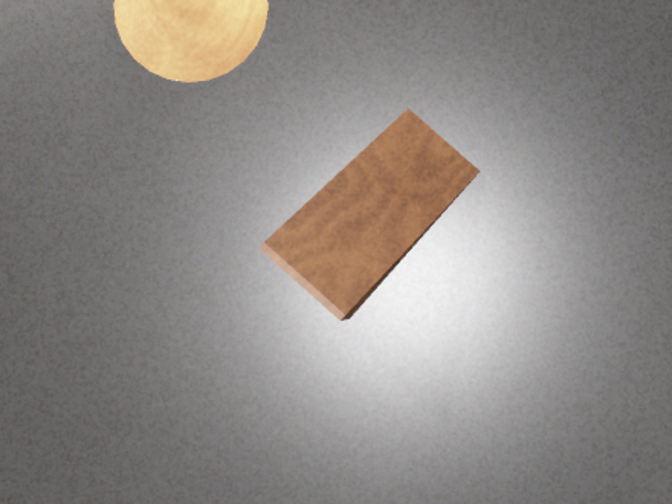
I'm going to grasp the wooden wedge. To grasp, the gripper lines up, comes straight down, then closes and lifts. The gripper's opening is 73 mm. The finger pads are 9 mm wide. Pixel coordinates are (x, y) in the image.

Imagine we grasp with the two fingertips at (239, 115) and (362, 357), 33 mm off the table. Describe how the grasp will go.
It's held firmly, and lifts cleanly.
